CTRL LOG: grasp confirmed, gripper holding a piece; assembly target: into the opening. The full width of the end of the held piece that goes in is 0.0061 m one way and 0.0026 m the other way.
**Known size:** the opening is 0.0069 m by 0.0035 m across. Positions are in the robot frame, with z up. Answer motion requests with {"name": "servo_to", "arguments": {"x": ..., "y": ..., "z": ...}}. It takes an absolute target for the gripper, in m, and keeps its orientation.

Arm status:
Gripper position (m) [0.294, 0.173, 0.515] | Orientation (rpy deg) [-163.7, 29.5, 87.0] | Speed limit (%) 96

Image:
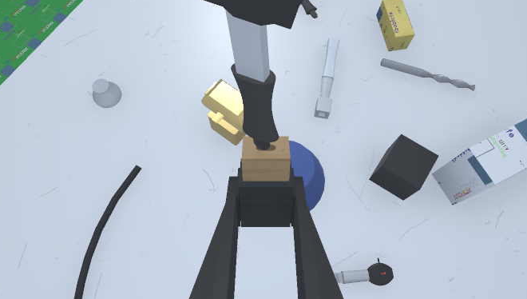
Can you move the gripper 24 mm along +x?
{"name": "servo_to", "arguments": {"x": 0.318, "y": 0.173, "z": 0.515}}
